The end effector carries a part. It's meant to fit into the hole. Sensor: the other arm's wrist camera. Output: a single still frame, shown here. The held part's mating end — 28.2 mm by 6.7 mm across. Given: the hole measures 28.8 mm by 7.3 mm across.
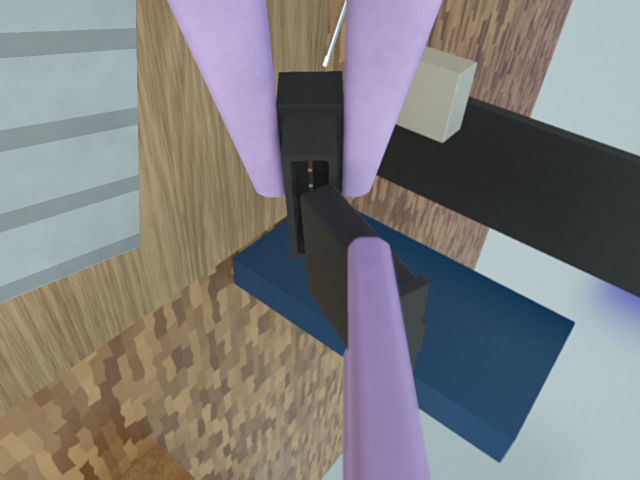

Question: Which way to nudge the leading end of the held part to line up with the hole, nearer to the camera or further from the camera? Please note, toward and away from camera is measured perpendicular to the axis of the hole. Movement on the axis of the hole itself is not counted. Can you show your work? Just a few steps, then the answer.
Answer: Leading end at [319, 242], hole at [311, 212]
Gap along the axis ≈ 6.8 mm
Pushed straight in, it lands at [319, 216]
Its miss has a component of 4.1 px further from the camera
Scale that way ≈ 3.16 px/mm
Offset = 4.1 / 3.16 = 1.3 mm
=> Nearer
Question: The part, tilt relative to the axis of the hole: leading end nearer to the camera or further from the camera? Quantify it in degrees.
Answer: 8° further
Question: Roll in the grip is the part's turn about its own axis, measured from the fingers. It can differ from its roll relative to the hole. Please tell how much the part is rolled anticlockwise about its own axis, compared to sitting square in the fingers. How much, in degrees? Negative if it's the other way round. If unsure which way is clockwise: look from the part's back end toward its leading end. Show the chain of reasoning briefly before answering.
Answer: Across its leading end, its midline runs from [304, 248] to [333, 236]
Square in the fingers, that would run from [304, 248] to [333, 235]
So it's rolled about 2° clockwise
=> -2
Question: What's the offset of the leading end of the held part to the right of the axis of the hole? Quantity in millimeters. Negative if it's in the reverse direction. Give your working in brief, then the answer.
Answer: Leading end at [319, 242], hole at [311, 212]
Gap along the axis ≈ 6.8 mm
Pushed straight in, it lands at [319, 216]
Its miss has a component of 7.9 px to the right
Scale that way ≈ 4.84 px/mm
Offset = 7.9 / 4.84 = 1.6 mm
=> 1.6
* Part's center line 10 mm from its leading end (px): [344, 275]
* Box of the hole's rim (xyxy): [289, 160, 329, 253]
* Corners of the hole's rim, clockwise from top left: [289, 160], [329, 160], [329, 253], [297, 253]
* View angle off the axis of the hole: 49°
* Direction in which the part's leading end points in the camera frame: [-0.47, -0.62, 0.63]
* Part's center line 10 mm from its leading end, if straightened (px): [319, 284]
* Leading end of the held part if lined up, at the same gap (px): [311, 238]
